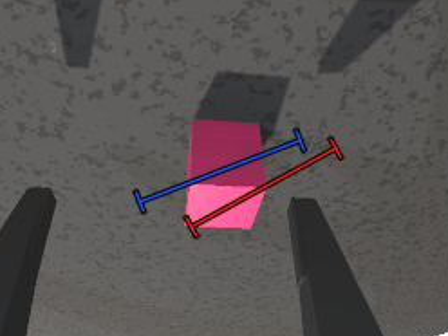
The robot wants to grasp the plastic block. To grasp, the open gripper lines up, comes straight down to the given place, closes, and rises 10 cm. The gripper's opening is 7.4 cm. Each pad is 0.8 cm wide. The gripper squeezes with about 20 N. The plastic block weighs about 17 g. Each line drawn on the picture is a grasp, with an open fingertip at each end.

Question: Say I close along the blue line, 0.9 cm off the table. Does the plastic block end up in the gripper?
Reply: Yes
